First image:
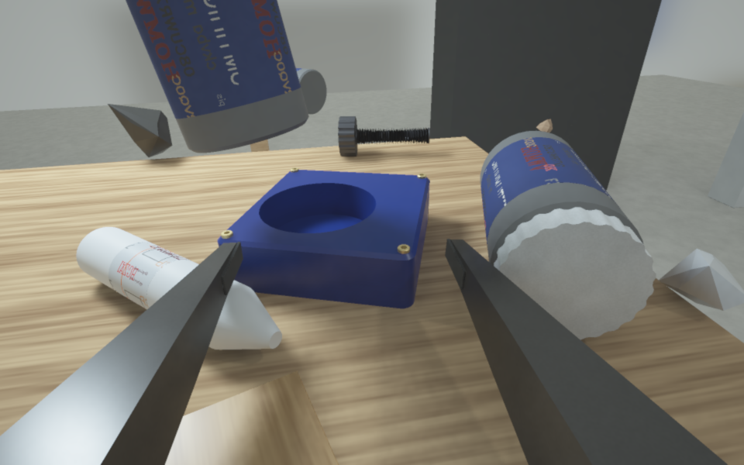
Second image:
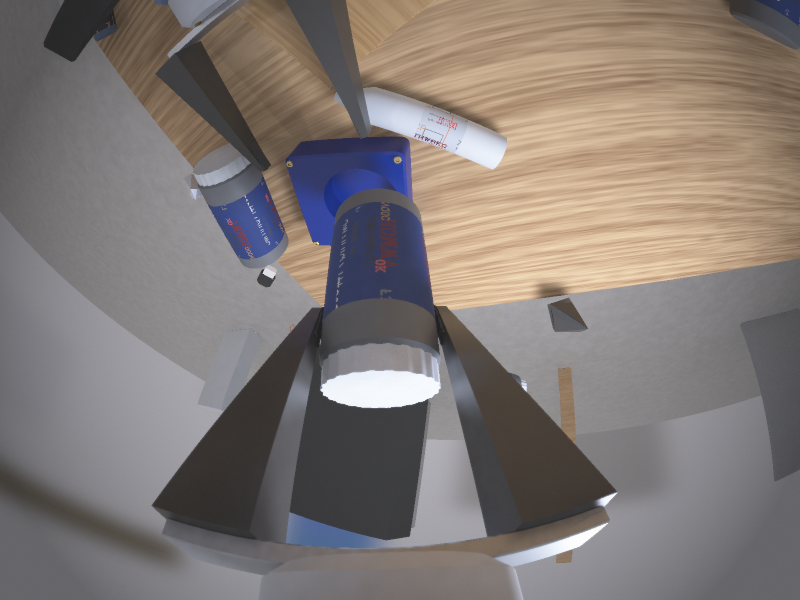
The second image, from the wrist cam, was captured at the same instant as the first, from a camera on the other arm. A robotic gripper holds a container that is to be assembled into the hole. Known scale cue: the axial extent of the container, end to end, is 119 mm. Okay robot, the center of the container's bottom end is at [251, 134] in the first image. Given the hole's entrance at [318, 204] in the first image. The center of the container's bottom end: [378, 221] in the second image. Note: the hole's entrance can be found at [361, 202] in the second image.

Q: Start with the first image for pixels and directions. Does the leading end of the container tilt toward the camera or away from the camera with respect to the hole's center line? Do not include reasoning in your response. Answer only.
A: Toward

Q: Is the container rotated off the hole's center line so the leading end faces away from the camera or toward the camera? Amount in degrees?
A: Toward, 6°

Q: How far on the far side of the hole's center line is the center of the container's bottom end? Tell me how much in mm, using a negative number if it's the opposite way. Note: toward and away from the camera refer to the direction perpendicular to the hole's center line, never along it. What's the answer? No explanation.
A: -3.7

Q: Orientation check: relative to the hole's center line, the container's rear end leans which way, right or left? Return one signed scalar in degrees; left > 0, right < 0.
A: 9
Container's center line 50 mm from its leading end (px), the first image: [212, 22]
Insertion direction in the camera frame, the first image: [0.03, 0.87, 0.49]
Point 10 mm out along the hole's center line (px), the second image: [358, 209]
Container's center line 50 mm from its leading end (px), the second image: [378, 278]
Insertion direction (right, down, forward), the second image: [0.14, -0.81, 0.57]
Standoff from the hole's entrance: 43.9 mm
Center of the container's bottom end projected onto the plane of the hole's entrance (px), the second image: [388, 186]
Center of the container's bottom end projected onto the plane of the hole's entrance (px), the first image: [265, 214]
